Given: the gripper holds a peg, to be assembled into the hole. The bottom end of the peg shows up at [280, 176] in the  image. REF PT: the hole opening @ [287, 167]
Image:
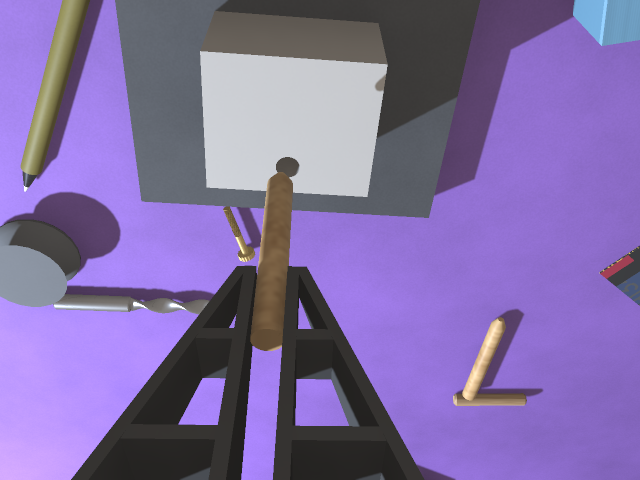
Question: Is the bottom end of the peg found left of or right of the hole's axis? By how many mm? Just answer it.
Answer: Left, 2 mm
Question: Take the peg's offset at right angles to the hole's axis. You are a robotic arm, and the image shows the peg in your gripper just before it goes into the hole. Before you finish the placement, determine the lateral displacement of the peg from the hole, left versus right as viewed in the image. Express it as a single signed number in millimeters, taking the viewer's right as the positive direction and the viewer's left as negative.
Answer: -2 mm
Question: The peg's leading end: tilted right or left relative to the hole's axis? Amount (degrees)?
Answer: 0°
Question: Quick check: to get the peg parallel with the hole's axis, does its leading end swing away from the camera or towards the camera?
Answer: Away
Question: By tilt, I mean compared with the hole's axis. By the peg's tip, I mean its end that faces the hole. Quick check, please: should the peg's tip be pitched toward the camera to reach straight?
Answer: No
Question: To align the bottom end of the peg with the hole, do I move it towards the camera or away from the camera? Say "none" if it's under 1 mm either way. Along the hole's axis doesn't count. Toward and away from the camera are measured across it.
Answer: Away
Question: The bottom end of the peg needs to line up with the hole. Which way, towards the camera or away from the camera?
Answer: Away
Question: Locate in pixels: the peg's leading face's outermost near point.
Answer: [281, 171]
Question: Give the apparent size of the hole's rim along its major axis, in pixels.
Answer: 24 px
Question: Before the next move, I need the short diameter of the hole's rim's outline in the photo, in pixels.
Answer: 20 px
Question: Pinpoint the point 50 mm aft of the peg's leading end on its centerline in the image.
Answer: [269, 315]
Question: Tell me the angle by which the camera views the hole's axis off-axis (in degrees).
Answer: 33°
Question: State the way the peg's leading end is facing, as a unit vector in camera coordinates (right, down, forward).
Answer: [0.00, -0.66, 0.75]
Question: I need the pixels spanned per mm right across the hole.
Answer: 3.3
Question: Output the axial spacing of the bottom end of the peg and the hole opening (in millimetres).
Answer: 17 mm
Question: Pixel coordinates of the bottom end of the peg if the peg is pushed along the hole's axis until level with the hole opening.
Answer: [283, 143]
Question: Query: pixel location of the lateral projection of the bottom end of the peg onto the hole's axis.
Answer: [285, 200]
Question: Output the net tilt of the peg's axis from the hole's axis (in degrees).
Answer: 2°
